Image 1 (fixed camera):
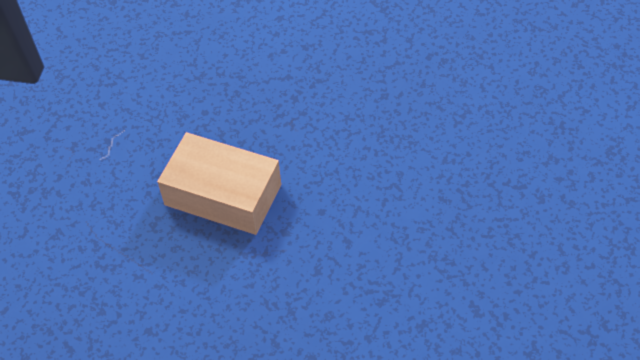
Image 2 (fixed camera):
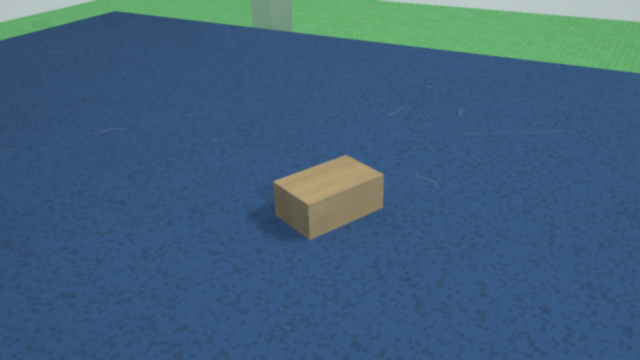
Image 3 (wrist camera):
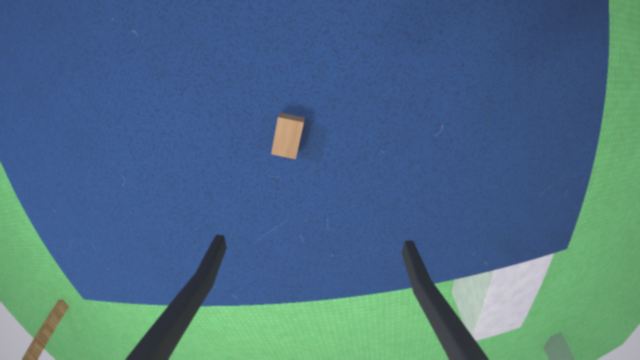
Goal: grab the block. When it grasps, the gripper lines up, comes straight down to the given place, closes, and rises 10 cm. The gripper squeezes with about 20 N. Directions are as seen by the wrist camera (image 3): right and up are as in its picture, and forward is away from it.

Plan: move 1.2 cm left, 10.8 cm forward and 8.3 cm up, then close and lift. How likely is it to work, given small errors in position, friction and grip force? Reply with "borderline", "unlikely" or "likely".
unlikely

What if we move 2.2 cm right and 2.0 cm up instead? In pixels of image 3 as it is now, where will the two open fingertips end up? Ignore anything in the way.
(268, 202) and (445, 206)

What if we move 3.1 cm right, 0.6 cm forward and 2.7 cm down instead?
(289, 291) and (449, 289)

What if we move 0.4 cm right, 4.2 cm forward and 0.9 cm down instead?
(252, 243) and (390, 247)

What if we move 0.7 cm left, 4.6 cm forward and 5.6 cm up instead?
(236, 141) and (374, 145)
